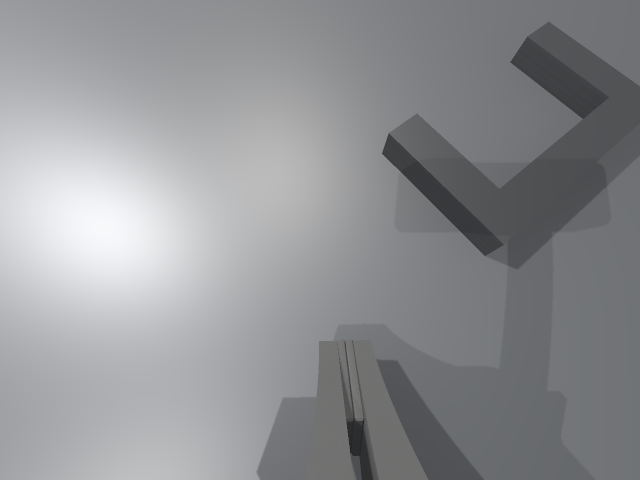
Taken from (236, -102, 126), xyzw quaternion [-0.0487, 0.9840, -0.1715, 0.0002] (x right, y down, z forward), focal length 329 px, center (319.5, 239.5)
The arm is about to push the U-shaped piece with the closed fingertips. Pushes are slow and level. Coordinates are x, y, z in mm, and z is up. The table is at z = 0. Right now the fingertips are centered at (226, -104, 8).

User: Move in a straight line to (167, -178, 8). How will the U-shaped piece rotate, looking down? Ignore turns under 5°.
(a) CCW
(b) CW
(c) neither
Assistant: c

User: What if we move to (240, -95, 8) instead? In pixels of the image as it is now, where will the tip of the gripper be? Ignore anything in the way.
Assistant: (297, 381)

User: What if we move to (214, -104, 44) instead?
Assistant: (406, 361)

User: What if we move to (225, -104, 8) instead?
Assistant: (345, 357)
